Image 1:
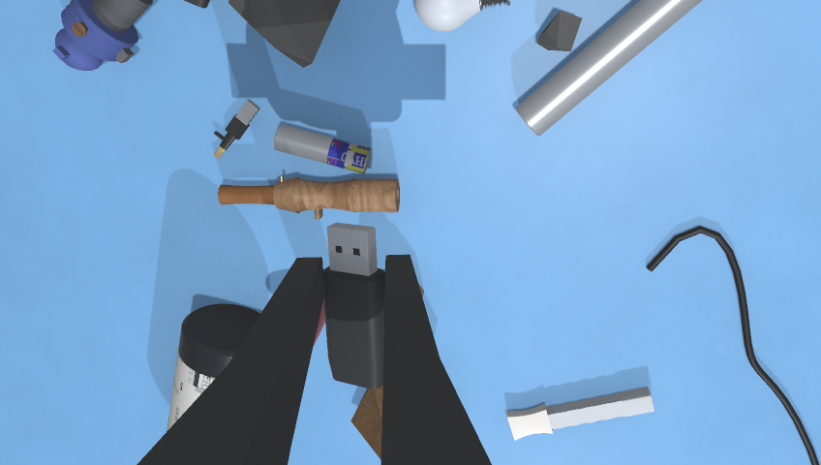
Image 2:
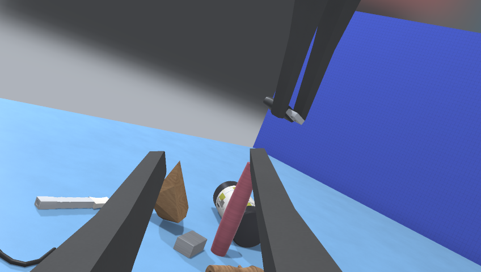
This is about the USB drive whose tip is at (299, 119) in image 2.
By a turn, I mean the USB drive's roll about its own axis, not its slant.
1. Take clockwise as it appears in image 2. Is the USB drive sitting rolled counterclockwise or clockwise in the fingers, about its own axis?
clockwise
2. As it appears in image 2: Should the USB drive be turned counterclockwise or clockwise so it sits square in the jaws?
counterclockwise
